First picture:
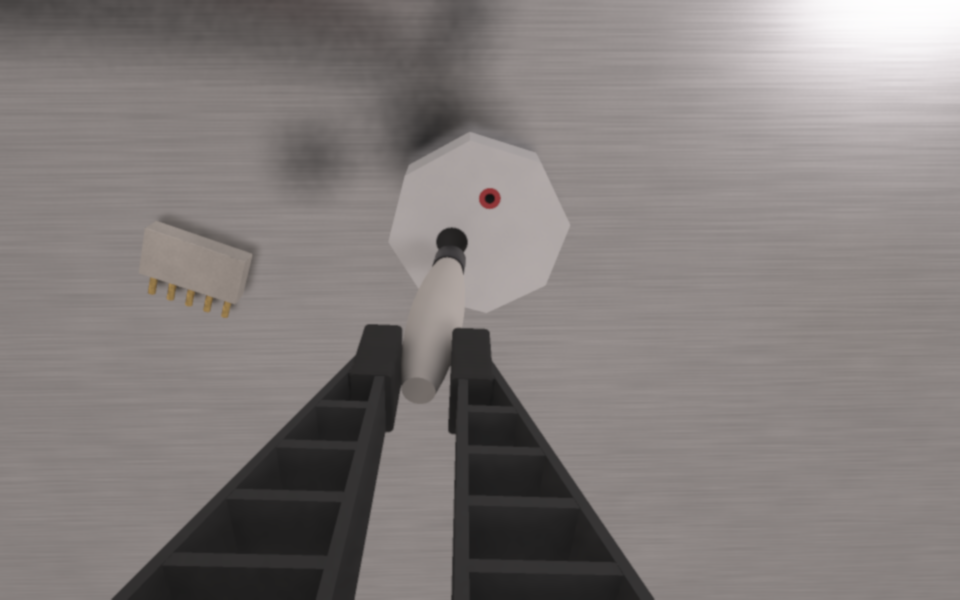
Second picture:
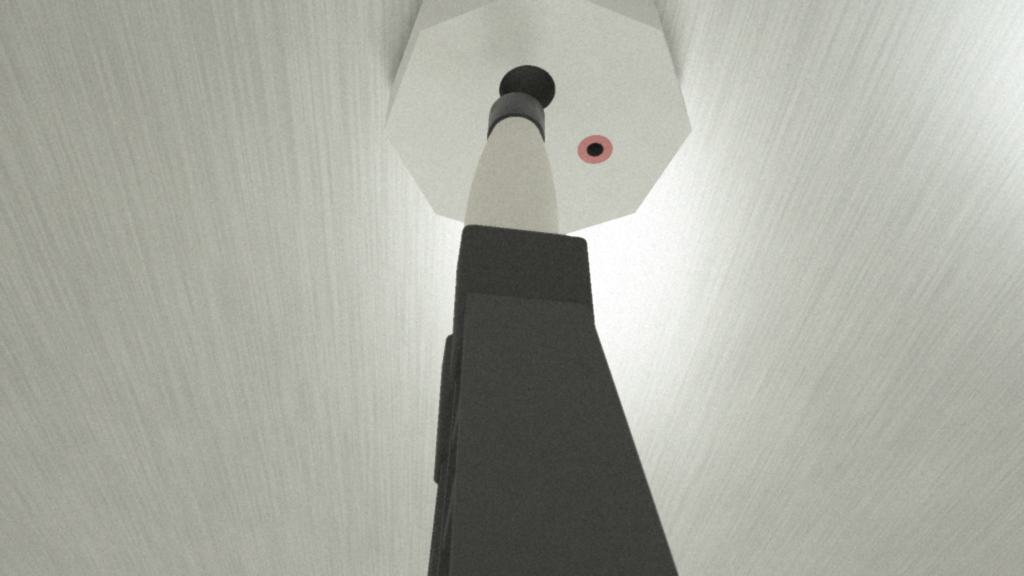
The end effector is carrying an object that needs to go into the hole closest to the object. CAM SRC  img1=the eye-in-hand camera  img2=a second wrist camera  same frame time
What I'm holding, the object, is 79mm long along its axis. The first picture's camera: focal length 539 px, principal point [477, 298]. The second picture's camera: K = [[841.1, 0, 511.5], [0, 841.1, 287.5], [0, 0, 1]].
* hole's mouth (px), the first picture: [452, 242]
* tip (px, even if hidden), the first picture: [450, 259]
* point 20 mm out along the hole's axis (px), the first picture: [450, 262]
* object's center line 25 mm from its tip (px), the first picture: [443, 290]
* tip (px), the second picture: [517, 116]
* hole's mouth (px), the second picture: [527, 90]
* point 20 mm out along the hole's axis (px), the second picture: [529, 142]
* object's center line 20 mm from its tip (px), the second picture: [514, 165]
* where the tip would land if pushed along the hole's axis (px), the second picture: [516, 88]
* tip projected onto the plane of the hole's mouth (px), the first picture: [451, 248]
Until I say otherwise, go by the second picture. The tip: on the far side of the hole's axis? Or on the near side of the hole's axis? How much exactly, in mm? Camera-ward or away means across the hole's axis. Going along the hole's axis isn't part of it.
1 mm to the near side
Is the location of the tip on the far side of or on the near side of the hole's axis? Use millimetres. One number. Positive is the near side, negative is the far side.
1
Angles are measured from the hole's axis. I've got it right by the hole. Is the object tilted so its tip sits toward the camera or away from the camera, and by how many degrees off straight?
Tip away from the camera, 5°
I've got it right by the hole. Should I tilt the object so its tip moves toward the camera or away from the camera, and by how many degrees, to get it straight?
Tip toward the camera, 5°
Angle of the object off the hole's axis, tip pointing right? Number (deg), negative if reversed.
2
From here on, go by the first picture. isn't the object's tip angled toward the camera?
yes
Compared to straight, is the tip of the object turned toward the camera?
Yes
